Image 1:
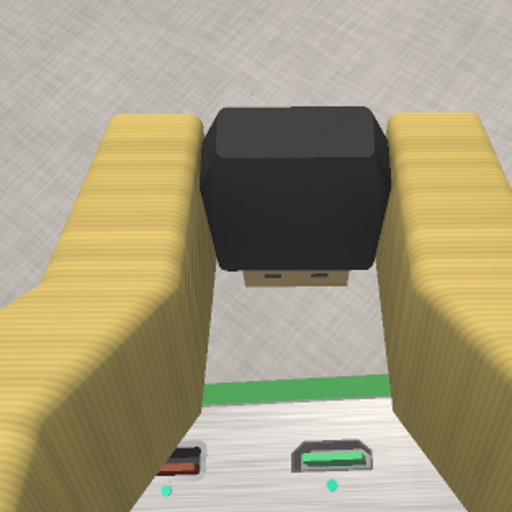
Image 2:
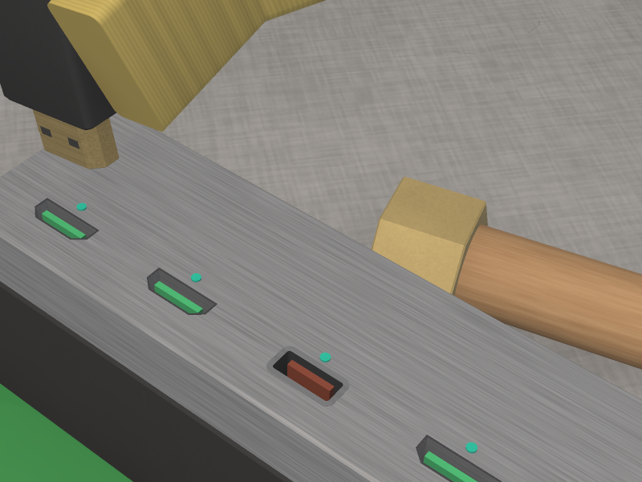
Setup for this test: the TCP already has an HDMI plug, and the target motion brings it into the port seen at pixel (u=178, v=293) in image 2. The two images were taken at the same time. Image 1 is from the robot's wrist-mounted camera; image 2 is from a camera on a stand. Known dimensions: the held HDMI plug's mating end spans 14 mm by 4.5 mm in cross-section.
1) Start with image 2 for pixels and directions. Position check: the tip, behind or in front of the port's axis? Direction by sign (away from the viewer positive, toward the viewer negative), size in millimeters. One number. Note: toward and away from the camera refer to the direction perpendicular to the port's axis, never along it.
-11
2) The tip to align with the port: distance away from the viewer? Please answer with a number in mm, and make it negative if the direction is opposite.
+11
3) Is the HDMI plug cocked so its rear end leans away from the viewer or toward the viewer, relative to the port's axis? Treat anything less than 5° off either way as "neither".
away
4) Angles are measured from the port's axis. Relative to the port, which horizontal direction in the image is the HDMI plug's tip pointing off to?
Right
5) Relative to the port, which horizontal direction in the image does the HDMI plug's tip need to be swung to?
Left
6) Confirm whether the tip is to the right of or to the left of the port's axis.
left
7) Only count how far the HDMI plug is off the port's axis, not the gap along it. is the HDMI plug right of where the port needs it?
no
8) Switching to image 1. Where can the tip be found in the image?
[296, 272]
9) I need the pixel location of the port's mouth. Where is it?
[331, 455]
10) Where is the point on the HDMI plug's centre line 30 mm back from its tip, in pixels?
[295, 159]
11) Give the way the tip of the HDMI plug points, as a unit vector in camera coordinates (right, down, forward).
[0.00, 0.45, 0.89]
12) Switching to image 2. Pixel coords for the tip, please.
[77, 153]
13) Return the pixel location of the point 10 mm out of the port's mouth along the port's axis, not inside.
[175, 256]
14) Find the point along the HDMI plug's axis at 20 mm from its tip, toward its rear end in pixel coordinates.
[45, 37]
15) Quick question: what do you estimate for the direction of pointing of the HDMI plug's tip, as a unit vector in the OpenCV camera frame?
[0.09, 0.78, 0.62]
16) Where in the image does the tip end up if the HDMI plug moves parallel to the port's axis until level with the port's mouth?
[105, 345]
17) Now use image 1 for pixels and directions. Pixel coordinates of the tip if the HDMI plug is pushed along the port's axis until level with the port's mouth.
[335, 360]
